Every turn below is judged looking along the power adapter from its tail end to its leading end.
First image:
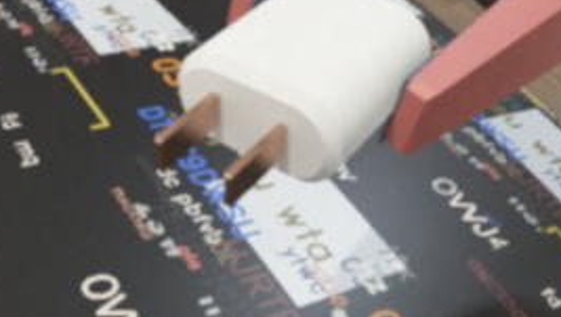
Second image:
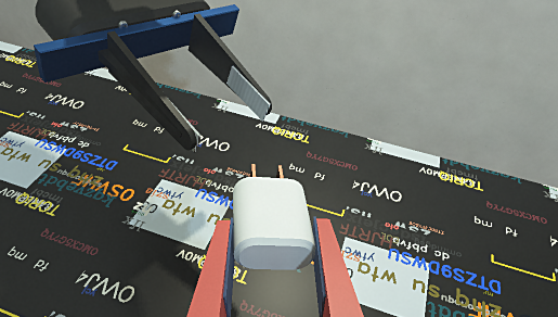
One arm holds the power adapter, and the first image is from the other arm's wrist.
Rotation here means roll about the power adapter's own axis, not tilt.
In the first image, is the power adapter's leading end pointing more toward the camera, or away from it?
toward
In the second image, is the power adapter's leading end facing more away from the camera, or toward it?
away
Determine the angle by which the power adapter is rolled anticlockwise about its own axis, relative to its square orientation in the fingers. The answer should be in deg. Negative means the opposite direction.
-9
